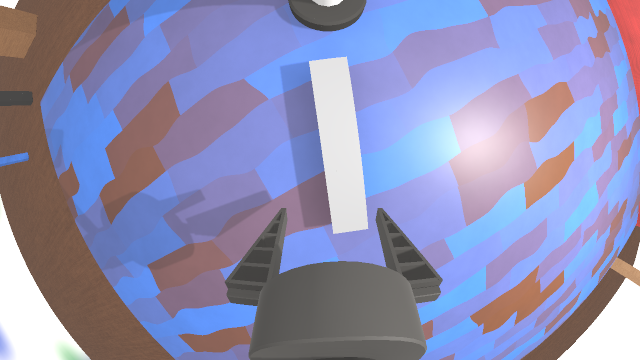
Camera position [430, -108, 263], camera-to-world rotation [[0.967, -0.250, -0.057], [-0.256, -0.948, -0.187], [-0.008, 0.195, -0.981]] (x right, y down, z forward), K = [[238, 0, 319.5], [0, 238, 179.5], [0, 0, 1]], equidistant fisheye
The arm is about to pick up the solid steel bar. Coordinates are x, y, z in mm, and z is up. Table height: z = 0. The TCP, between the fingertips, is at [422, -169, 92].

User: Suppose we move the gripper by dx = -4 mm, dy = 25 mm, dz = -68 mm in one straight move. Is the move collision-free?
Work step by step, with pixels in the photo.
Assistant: Path of the gripper's tip: [332, 214] to [319, 170]
Height above the table: 92 mm to 24 mm
After 65 mm, a finger hits the solid steel bar at [354, 179].
Answer: No.

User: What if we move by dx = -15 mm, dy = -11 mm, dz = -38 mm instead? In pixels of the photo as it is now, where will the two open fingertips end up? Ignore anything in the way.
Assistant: [281, 214] and [354, 215]

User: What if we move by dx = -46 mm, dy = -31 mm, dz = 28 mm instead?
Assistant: [237, 277] and [330, 281]

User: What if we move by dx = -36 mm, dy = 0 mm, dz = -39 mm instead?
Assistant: [257, 208] and [330, 209]

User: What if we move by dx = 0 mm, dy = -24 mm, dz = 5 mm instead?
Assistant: [295, 244] and [383, 243]
